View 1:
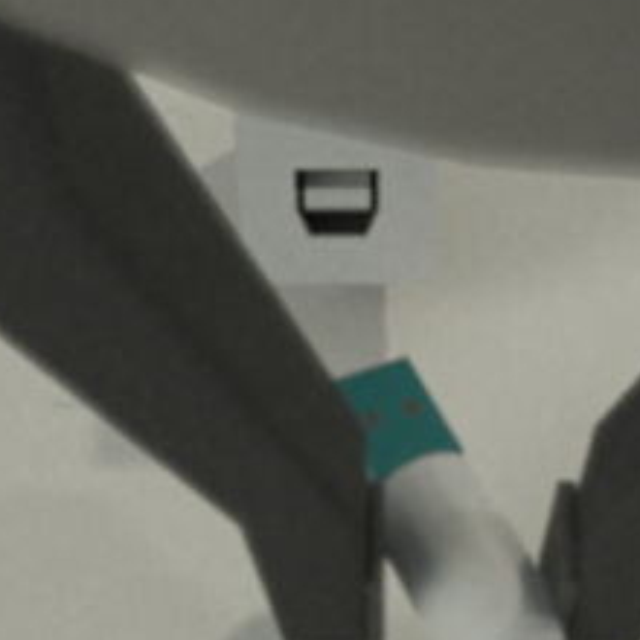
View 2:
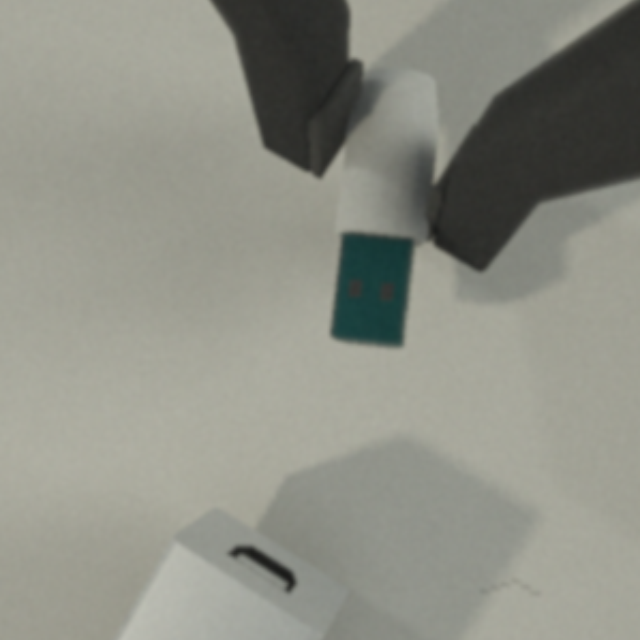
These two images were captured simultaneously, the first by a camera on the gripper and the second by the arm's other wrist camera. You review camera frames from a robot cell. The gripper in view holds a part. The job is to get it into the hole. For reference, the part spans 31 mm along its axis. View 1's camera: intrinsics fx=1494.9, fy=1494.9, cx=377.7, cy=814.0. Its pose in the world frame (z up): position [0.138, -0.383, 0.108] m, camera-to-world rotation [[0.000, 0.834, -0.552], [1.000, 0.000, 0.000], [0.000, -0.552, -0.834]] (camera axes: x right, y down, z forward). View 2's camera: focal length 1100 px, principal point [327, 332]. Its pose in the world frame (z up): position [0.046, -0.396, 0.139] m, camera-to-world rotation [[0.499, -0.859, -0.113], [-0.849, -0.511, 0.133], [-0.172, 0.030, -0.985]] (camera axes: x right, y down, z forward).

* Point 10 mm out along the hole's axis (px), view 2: [308, 492]
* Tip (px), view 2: [368, 344]

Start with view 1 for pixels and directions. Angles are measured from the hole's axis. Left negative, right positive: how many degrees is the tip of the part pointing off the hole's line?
-25°

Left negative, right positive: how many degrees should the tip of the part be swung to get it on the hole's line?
25°

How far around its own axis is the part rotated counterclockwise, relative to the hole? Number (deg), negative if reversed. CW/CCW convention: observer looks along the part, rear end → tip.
0

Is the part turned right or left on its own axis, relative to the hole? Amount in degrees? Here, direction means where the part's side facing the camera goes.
0°
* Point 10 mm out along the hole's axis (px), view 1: [335, 266]
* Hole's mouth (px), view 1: [337, 203]
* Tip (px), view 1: [363, 395]
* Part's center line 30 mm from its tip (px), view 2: [398, 85]
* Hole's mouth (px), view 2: [265, 565]
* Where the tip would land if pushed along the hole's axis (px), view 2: [245, 552]

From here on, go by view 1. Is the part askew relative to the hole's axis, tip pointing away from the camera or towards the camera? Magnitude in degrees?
Towards, 7°

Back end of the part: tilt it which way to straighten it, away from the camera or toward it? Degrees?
Toward the camera, 7°
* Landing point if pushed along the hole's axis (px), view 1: [365, 204]

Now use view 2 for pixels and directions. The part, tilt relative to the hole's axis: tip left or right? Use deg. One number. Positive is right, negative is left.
24

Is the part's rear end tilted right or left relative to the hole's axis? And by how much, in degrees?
Left, 24°

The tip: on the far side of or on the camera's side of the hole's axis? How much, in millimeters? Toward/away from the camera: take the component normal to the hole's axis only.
0 mm
